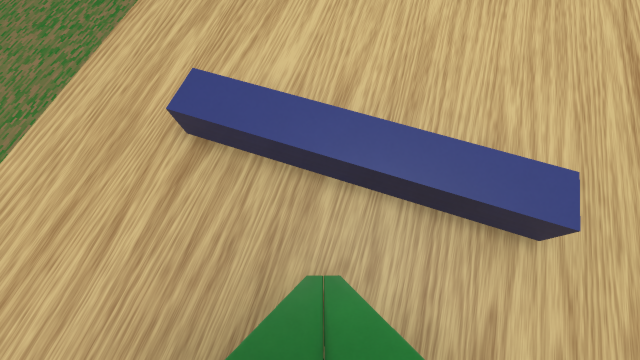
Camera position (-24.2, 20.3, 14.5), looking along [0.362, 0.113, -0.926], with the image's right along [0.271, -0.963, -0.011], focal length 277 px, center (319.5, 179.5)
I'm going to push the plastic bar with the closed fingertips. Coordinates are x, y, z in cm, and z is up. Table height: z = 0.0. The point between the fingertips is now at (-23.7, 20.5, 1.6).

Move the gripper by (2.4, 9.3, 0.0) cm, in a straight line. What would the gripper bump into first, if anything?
Nothing

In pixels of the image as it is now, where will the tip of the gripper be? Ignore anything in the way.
(159, 179)

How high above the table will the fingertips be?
1.6 cm

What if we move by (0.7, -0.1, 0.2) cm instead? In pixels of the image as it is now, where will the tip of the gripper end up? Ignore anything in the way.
(329, 264)
